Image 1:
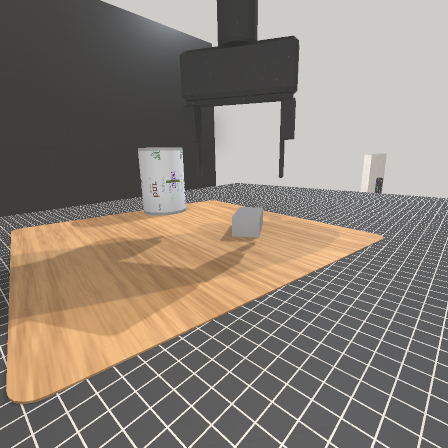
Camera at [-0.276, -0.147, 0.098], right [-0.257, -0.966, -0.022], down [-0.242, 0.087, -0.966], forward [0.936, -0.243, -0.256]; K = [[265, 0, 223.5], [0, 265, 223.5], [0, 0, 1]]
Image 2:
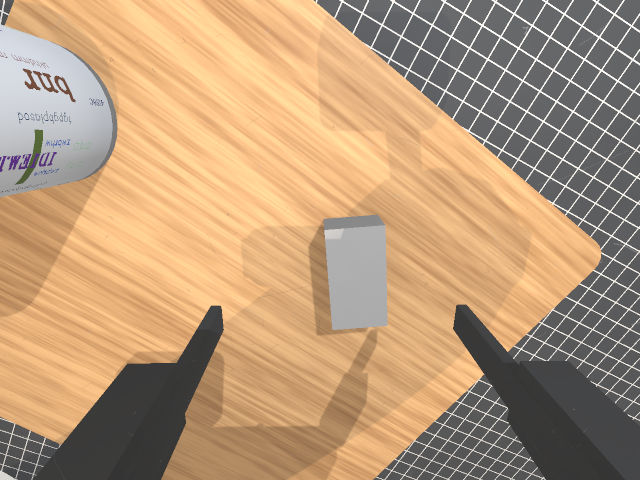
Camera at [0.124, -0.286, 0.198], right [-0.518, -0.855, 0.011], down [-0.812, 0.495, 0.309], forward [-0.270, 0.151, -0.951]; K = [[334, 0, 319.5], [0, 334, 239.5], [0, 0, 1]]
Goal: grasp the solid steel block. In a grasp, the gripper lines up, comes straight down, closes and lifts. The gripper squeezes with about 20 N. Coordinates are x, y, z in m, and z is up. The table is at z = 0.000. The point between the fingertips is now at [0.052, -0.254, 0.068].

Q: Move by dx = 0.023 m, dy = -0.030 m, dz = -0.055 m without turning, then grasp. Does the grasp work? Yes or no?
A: No
